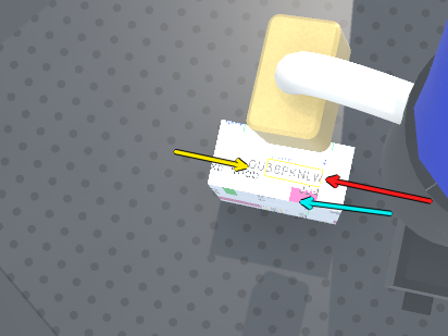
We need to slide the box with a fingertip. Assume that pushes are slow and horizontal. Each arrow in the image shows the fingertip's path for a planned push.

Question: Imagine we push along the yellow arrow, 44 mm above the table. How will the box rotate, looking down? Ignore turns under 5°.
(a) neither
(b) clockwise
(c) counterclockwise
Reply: a
